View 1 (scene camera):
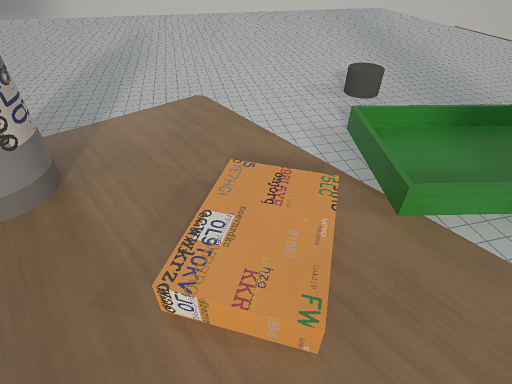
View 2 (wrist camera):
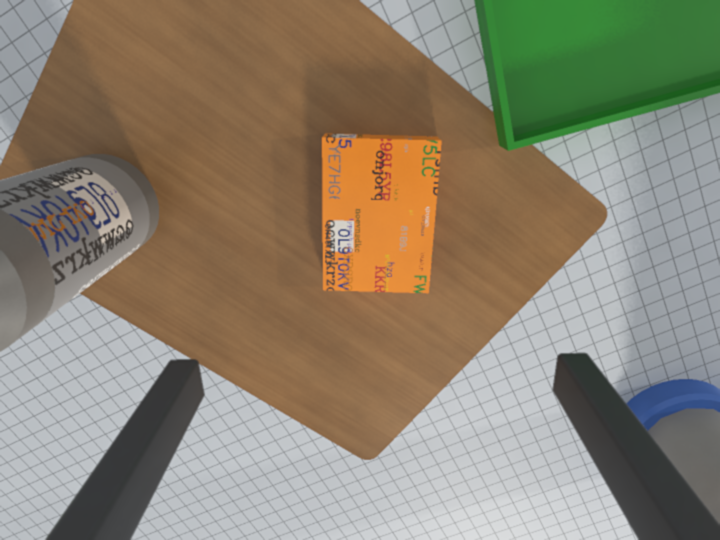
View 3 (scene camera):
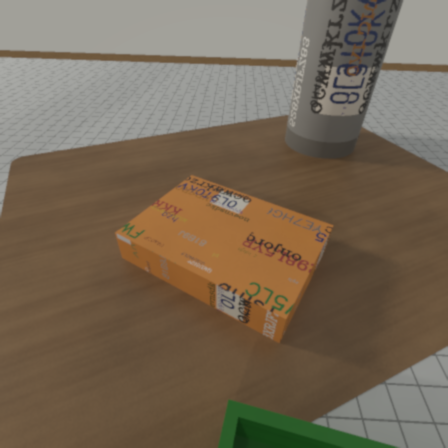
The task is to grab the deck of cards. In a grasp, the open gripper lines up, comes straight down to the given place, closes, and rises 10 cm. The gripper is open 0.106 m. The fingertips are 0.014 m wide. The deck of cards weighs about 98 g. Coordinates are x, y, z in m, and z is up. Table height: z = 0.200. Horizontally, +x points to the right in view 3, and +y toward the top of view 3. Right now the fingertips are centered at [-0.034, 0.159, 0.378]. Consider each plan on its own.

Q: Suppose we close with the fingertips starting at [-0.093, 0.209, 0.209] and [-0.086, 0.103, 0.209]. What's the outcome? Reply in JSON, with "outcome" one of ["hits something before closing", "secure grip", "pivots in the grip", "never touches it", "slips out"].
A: {"outcome": "slips out"}

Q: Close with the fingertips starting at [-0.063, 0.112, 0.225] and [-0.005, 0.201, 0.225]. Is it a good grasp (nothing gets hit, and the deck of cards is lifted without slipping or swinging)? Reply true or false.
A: false

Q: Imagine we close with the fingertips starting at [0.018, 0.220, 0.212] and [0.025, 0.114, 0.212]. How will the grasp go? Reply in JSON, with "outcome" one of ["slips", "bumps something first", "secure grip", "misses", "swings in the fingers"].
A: {"outcome": "slips"}

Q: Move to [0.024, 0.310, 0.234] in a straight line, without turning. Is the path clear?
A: No

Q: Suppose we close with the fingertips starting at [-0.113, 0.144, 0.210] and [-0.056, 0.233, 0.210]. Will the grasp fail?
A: Yes

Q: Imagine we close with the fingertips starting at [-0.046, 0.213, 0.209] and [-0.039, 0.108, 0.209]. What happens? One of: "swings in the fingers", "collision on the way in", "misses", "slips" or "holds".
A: holds

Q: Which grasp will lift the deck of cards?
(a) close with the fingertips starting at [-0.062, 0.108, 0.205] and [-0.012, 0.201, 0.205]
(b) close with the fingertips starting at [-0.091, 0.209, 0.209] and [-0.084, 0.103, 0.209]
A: (a)

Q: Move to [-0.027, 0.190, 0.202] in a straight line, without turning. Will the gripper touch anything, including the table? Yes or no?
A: Yes

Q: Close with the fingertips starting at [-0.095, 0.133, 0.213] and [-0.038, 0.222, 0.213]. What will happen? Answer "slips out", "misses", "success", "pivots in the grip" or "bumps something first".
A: success

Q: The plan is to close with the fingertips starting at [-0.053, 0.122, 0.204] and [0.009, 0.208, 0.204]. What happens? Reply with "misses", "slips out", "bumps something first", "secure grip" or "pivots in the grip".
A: secure grip

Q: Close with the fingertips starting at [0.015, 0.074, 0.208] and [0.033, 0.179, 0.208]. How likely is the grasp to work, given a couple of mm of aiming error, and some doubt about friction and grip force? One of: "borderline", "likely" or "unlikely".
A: unlikely

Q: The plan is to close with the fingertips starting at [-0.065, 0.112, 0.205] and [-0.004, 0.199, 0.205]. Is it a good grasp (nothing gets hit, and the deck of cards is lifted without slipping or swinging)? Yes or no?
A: Yes

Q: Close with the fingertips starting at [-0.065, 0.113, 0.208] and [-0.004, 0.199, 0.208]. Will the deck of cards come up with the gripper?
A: Yes

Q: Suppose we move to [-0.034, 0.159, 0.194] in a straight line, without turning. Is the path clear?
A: No
